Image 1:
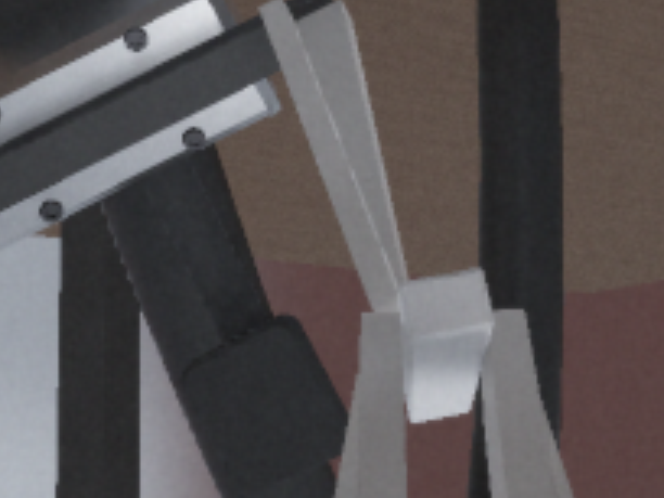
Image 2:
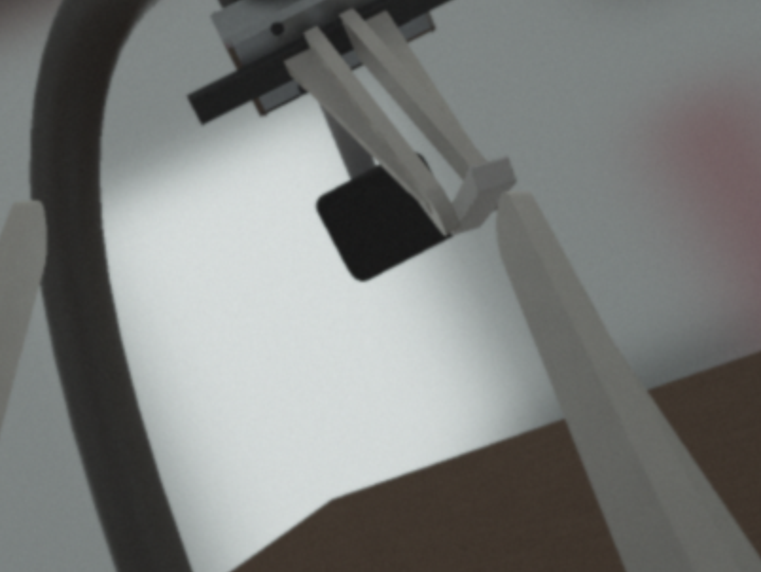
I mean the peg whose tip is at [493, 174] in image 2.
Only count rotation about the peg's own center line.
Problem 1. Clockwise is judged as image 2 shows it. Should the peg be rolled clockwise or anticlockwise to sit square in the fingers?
Anticlockwise
